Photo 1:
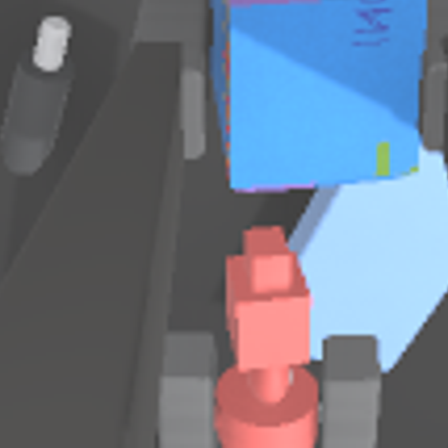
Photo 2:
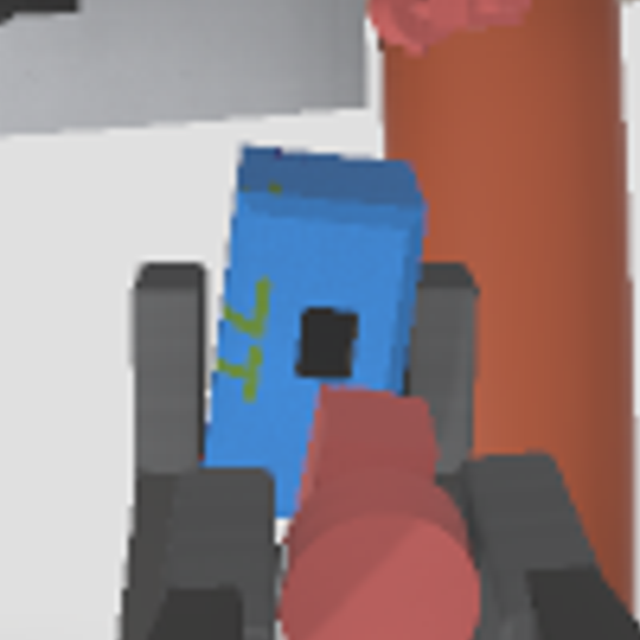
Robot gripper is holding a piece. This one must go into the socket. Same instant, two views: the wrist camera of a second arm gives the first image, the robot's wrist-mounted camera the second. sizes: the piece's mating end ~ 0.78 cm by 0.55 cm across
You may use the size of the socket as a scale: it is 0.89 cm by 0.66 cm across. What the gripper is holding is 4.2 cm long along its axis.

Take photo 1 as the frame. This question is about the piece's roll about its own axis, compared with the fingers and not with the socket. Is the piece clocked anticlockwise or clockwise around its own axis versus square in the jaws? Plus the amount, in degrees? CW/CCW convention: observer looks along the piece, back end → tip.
clockwise, 12°
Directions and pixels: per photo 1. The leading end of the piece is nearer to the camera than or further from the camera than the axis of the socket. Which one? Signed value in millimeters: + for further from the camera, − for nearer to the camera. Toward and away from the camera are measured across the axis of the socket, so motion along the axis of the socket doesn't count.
-0.1
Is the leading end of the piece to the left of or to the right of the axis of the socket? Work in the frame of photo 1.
left
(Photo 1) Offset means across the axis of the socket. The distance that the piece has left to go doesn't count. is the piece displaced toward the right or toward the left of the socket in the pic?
toward the left
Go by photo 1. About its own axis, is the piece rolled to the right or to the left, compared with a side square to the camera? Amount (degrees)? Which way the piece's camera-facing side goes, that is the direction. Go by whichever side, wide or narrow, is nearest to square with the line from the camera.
Can't tell exactly from this view: probably between 21° left and 15° right. A closer look or another angle would help.
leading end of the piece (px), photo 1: (267,242)
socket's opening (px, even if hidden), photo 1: (286,103)
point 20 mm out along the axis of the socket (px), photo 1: (284,217)
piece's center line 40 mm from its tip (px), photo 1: (267,422)
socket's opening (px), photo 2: (327,344)
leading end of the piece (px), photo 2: (359,421)
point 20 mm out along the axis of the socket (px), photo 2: (333,405)
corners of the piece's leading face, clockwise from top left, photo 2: (339,383), (393,390), (378,459), (325,452)
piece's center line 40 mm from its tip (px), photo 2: (379,598)
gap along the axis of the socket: 24.7 mm
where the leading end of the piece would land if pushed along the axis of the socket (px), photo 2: (348,344)
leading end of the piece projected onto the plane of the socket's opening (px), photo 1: (268,103)
